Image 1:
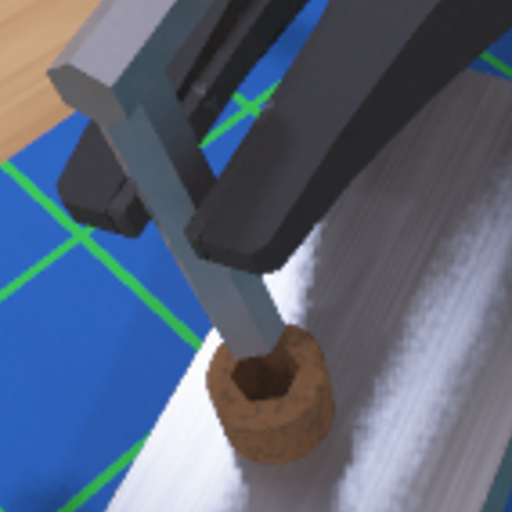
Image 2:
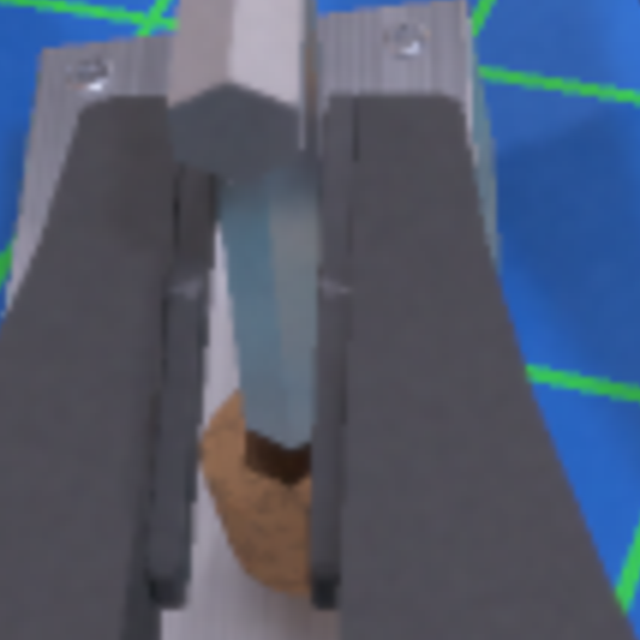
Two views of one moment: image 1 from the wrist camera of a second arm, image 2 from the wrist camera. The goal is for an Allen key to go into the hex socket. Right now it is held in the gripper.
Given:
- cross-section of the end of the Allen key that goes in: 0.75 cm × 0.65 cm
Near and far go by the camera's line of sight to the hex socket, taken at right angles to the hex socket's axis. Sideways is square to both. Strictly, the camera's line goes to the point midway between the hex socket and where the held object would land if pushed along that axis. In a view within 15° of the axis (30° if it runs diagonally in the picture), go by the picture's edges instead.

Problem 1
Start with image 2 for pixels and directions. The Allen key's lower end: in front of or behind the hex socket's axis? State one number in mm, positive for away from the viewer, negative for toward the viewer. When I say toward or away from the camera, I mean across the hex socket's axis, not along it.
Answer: -1.7
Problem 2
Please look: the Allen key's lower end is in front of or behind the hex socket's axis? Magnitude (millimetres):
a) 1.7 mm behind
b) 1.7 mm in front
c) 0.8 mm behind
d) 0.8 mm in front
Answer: b
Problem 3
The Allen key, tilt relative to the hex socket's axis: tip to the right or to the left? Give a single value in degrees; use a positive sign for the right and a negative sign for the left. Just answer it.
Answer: -7
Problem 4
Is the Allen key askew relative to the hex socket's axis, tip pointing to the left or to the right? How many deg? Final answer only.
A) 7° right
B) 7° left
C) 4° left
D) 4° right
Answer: B
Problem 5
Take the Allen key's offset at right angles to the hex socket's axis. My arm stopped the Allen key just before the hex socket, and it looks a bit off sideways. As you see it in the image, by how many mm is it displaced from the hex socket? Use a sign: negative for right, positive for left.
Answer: -0.8 mm
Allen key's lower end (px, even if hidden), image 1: [253, 333]
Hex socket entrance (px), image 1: [265, 371]
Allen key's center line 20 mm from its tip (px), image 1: [197, 225]
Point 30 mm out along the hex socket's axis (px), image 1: [216, 219]
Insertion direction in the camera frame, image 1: [0.03, 0.57, 0.82]
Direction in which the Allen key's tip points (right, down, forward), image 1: [0.15, 0.60, 0.79]
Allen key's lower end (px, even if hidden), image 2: [293, 408]
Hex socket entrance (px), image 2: [292, 440]
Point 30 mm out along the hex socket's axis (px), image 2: [200, 155]
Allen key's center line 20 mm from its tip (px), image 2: [275, 213]
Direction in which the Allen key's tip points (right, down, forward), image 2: [0.04, 0.69, 0.72]
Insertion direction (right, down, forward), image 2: [0.17, 0.68, 0.72]
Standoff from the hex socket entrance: 5.6 mm
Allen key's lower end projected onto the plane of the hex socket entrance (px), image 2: [308, 455]
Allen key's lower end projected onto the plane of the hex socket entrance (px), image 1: [261, 357]
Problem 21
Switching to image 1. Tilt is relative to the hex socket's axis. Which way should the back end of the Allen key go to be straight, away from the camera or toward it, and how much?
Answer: Toward the camera, 5 degrees.
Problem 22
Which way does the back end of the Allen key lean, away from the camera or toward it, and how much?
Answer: Away from the camera, 5 degrees.
